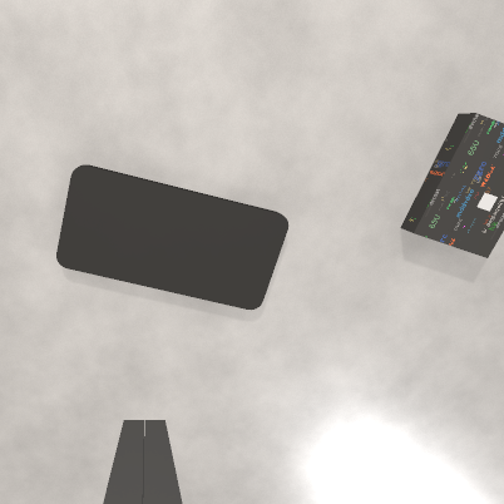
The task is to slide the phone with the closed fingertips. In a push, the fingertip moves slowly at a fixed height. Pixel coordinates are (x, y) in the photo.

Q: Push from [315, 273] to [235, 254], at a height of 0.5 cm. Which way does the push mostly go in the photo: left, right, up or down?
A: left

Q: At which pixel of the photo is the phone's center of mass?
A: [171, 240]

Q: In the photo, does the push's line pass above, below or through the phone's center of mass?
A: Through it

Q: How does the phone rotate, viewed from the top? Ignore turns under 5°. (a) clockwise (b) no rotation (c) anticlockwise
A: b
